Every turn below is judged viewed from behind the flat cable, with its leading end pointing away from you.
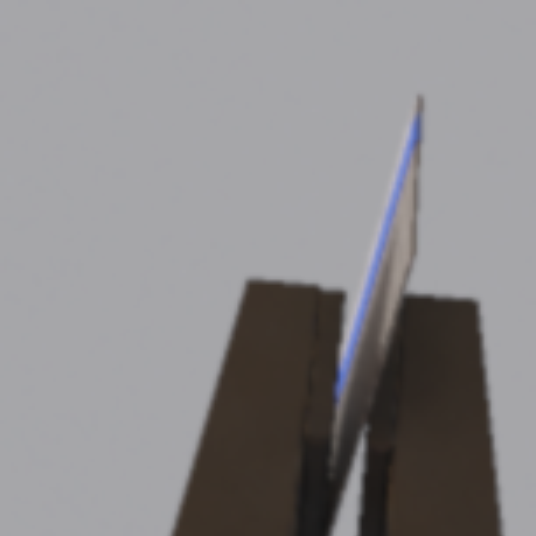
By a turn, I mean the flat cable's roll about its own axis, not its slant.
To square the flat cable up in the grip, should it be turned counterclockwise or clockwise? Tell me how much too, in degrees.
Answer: 10° counterclockwise
